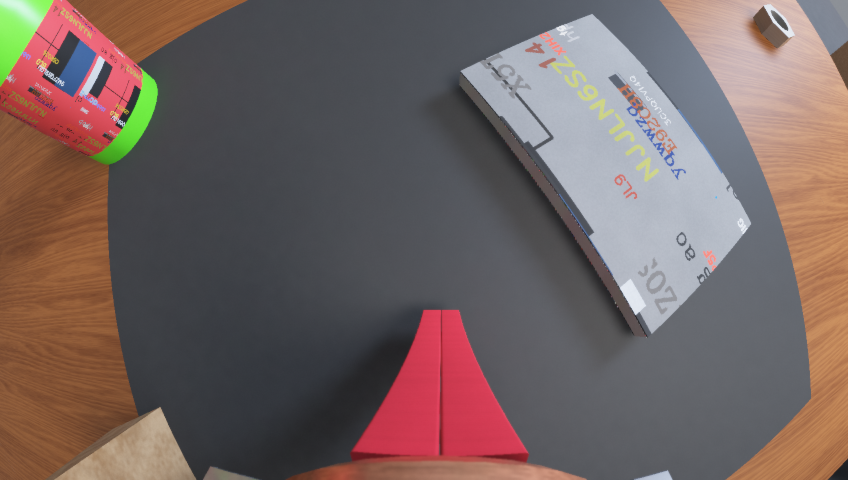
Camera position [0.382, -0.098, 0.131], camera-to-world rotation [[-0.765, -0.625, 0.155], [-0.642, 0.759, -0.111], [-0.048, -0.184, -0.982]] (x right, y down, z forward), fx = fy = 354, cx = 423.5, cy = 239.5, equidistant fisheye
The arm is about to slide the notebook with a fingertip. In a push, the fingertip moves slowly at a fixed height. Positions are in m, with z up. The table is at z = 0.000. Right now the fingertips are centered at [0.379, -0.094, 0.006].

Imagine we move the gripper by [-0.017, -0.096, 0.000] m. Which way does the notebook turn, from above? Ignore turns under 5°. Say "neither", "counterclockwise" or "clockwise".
neither
